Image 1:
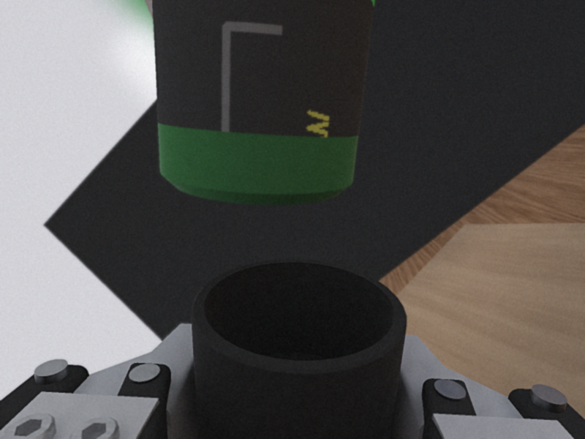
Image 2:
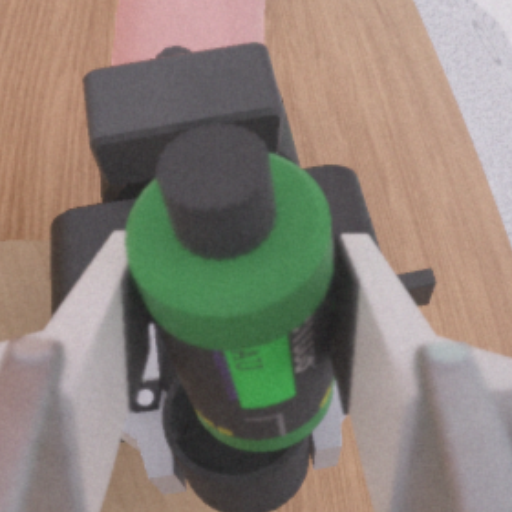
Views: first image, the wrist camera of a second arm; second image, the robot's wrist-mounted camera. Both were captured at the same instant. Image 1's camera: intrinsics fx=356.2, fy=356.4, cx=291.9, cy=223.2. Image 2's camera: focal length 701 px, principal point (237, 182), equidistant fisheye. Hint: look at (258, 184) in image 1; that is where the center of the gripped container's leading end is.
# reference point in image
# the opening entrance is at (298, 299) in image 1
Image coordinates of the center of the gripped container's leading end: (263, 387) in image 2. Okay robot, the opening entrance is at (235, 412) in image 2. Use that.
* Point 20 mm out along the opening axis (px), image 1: (303, 190)
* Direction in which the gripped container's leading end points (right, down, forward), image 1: [-0.07, 0.95, 0.30]
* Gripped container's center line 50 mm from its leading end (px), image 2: (235, 266)
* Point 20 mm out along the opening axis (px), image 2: (227, 380)
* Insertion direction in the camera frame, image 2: [0.09, 0.65, 0.75]
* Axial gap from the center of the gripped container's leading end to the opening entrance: 20 mm
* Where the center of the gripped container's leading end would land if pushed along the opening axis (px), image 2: (267, 420)
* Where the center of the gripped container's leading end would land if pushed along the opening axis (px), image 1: (258, 288)
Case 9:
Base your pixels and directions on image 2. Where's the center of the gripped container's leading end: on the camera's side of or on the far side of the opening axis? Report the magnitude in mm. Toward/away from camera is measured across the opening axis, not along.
Camera's side, 4 mm
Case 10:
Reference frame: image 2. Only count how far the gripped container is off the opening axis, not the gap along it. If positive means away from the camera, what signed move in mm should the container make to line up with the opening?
+4 mm
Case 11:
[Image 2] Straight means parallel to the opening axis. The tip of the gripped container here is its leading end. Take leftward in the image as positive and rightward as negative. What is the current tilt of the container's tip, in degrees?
-2°
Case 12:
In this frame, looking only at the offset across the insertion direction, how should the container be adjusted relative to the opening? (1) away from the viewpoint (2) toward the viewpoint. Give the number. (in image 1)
2
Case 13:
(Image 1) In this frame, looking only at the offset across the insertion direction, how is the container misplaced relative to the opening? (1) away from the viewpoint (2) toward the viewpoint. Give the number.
1
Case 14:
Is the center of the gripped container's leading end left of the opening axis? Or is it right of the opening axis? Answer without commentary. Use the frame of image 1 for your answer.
Left
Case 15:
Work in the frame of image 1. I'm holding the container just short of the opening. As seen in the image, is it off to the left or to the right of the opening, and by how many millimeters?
To the left, 8 mm
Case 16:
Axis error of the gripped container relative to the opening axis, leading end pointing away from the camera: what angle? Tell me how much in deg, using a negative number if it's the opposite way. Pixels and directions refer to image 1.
0
